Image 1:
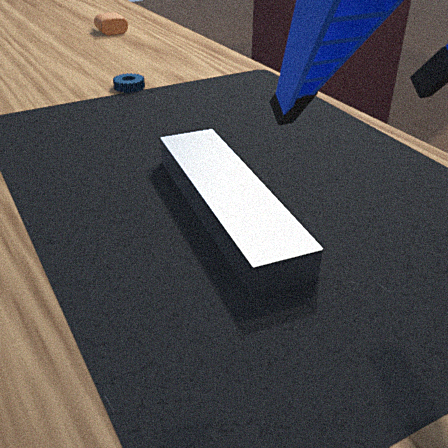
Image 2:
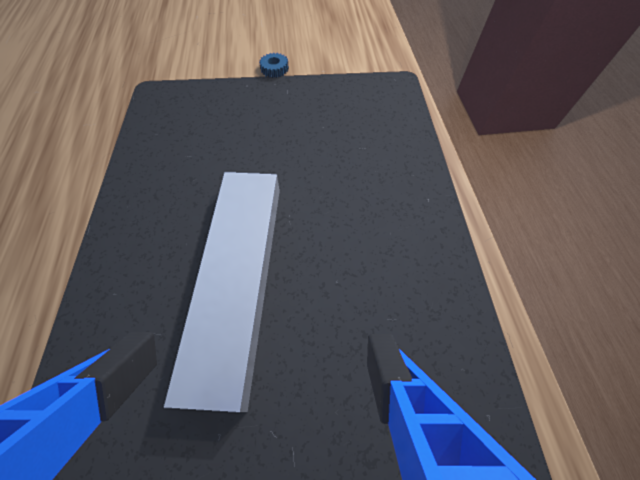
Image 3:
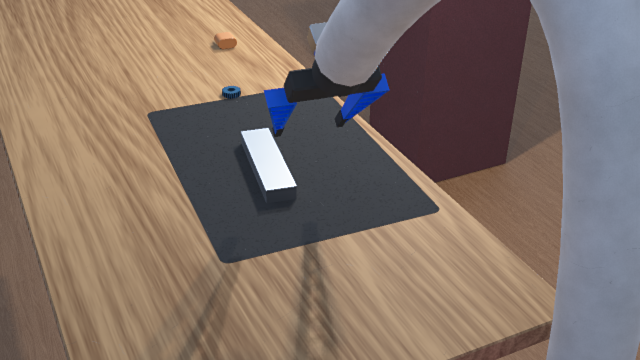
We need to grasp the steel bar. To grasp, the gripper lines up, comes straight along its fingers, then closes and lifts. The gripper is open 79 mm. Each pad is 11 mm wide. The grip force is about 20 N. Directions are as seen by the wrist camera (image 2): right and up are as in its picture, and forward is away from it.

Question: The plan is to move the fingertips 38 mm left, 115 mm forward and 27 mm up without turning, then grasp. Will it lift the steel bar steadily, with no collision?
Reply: Yes.
